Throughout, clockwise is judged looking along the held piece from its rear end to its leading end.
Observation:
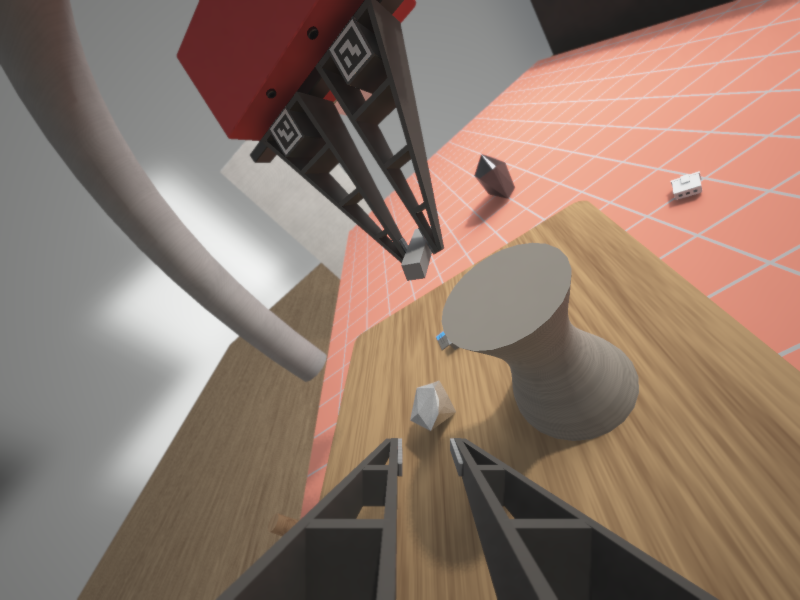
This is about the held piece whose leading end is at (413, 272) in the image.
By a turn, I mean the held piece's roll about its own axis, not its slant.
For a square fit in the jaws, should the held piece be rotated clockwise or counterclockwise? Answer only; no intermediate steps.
Clockwise
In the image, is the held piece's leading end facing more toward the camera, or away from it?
Toward
